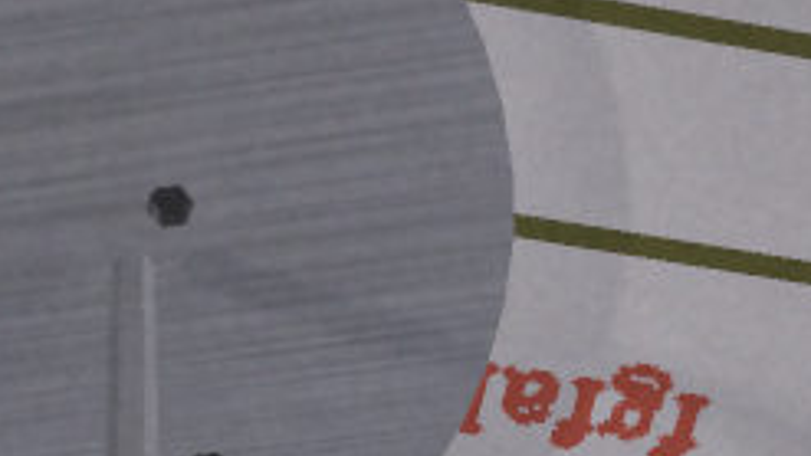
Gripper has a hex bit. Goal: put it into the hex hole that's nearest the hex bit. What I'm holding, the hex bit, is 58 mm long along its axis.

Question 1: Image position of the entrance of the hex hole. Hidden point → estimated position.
[169, 206]
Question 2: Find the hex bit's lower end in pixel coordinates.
[132, 265]
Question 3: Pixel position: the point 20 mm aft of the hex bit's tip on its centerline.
[132, 366]
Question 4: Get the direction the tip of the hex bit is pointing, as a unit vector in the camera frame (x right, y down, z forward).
[-0.01, -0.35, 0.94]
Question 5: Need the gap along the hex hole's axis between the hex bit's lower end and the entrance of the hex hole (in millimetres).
5 mm
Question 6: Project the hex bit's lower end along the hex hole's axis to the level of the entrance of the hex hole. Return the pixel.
[132, 242]
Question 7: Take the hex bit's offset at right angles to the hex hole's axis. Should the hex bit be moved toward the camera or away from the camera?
toward the camera
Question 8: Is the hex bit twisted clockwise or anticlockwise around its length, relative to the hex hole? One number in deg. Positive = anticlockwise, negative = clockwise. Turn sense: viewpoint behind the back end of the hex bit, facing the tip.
-7
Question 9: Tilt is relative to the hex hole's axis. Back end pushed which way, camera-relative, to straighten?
Away from the camera.
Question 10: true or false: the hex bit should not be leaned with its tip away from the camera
true
